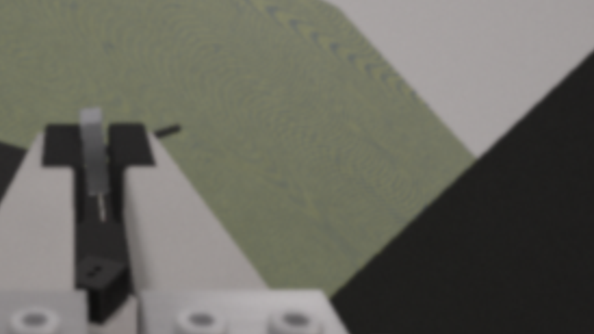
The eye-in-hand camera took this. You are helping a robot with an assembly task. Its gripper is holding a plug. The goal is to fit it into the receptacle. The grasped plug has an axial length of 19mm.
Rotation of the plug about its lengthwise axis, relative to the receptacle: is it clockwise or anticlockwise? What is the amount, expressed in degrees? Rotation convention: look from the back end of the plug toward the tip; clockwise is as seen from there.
Unclear from this view: probably between 19° anticlockwise and 68° anticlockwise. I'd look again from closer, or from another side.
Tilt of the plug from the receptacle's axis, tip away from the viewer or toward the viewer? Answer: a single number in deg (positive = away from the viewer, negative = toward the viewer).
6
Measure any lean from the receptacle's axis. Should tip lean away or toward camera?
toward
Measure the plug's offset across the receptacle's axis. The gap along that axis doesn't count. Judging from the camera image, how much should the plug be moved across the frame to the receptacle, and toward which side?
1 mm toward the left
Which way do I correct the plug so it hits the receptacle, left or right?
left
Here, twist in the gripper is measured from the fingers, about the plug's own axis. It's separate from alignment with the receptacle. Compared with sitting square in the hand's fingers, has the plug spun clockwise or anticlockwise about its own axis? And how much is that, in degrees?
Unclear from this view: somewhere between 43° clockwise and 6° anticlockwise. A closer look or another angle would help.
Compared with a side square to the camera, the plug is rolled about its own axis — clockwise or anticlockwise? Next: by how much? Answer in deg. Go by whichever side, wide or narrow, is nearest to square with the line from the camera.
Unclear from this view: probably between 10° clockwise and 40° anticlockwise. A closer look or another angle would help.
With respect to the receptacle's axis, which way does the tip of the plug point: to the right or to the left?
right
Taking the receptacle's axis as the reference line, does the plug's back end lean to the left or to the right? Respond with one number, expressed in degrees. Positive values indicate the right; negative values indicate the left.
-6
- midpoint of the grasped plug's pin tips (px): (102, 216)
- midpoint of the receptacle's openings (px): (94, 271)
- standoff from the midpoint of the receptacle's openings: 10 mm
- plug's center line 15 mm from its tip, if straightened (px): (102, 133)
